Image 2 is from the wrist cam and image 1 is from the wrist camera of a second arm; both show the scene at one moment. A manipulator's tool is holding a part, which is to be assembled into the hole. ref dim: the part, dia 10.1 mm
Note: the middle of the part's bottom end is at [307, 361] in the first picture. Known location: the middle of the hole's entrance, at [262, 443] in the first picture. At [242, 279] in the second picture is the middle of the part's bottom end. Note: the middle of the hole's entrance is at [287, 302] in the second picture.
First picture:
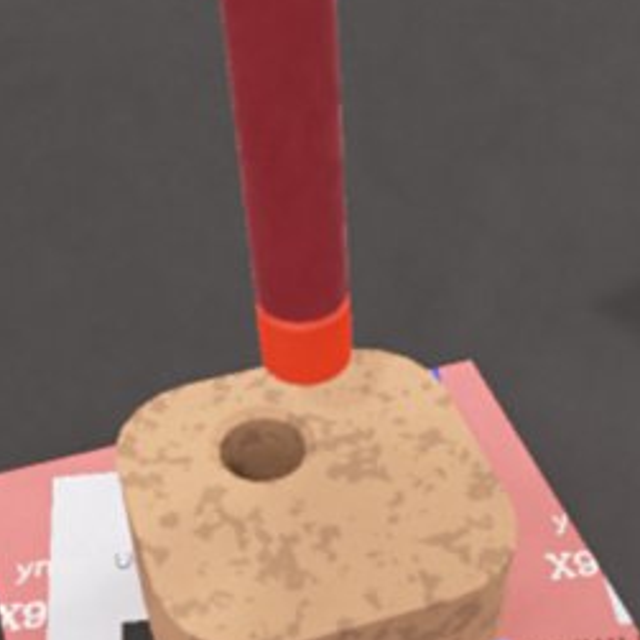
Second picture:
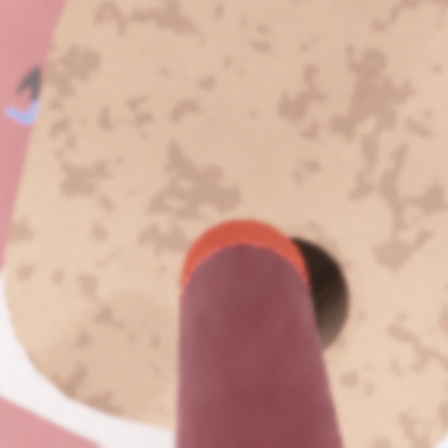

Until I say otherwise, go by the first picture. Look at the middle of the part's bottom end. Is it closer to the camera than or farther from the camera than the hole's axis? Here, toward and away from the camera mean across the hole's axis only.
Closer
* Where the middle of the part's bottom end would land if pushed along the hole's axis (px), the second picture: [247, 235]
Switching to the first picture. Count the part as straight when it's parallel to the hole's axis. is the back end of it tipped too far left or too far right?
left
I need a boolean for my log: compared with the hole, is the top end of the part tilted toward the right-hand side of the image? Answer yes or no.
no
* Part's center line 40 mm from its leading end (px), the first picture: [280, 30]
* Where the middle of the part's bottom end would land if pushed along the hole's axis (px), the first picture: [309, 461]
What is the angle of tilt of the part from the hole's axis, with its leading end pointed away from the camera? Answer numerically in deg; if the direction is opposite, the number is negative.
1
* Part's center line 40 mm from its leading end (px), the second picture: [257, 431]
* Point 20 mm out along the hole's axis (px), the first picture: [254, 320]
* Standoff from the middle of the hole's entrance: 16.6 mm
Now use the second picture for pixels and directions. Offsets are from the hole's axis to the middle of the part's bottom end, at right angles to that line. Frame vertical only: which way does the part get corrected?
Toward the bottom
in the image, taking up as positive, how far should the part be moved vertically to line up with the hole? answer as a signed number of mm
-5.8 mm
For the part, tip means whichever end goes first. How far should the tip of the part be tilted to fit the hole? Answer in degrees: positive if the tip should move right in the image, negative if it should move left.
+3°
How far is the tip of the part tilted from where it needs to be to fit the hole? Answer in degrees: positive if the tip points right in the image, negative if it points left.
-3°
